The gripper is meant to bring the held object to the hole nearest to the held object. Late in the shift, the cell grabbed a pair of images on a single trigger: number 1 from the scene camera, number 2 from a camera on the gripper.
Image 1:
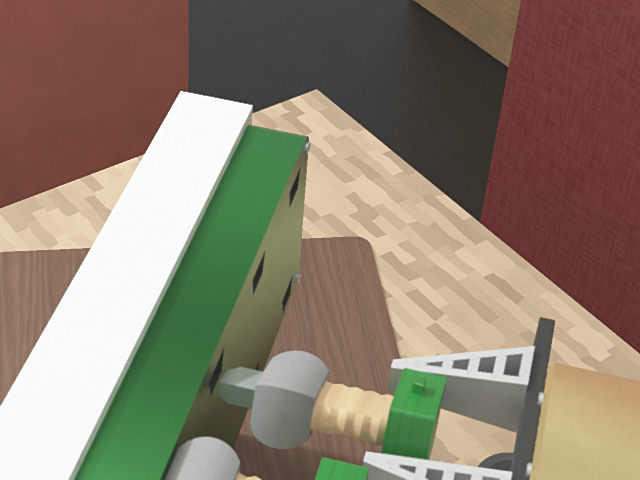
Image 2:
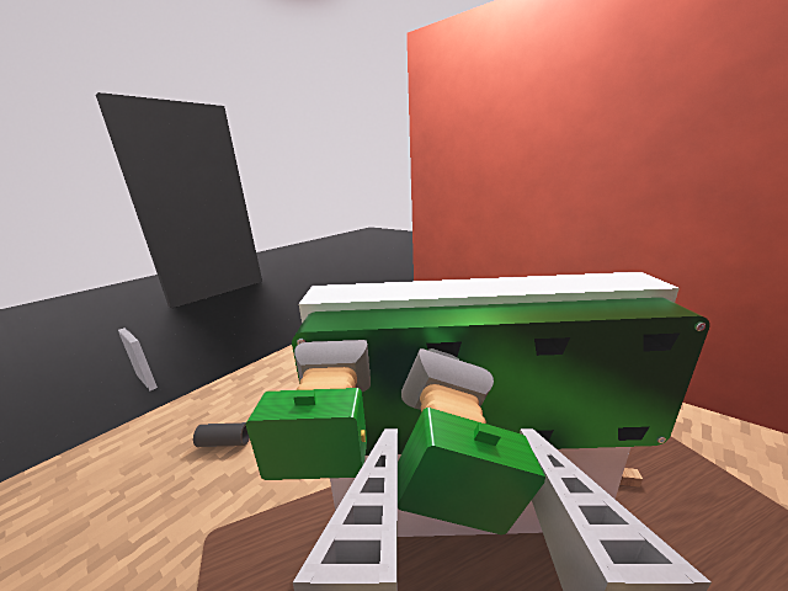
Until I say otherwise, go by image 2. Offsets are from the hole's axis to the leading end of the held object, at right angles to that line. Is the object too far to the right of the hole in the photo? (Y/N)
N
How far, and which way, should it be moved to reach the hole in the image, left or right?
2.6 mm right
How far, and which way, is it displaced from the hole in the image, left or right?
2.6 mm left
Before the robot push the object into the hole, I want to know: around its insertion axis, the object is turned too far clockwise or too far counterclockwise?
Too far clockwise
